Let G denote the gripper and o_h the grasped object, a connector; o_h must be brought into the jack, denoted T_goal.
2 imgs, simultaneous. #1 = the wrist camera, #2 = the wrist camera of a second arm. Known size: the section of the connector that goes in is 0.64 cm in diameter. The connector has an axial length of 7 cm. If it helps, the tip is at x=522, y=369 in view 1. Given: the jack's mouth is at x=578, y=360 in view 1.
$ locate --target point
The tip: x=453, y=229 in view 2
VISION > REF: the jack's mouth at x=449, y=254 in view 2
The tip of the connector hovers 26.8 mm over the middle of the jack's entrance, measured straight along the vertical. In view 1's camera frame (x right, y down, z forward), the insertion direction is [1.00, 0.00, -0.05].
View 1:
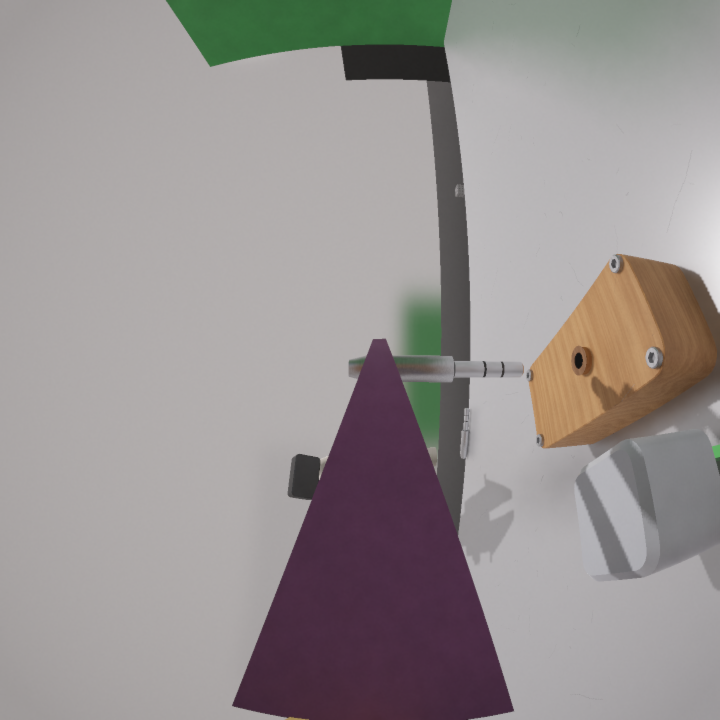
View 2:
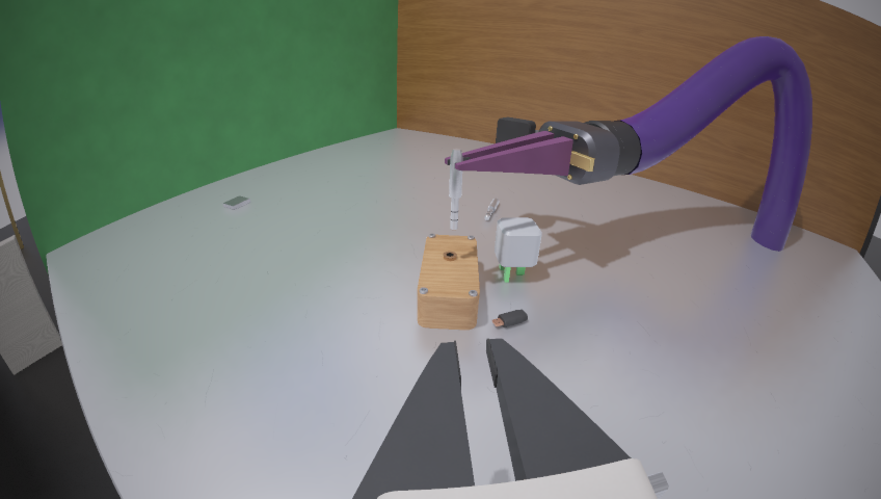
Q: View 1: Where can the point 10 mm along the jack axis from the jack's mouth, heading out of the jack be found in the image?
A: x=559, y=360
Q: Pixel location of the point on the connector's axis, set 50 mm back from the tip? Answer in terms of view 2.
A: x=456, y=172
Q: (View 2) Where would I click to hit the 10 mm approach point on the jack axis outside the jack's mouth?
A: x=450, y=244
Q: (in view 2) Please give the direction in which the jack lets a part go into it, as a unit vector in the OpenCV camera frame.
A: [-0.03, 0.88, 0.48]
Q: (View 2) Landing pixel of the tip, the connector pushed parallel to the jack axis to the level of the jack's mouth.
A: x=452, y=256
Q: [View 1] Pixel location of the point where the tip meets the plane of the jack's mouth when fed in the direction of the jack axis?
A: x=576, y=369
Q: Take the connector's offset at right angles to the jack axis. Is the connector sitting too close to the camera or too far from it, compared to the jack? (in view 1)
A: Too far
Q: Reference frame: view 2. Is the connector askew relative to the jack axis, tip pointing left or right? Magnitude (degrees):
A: Right, 0.3 deg
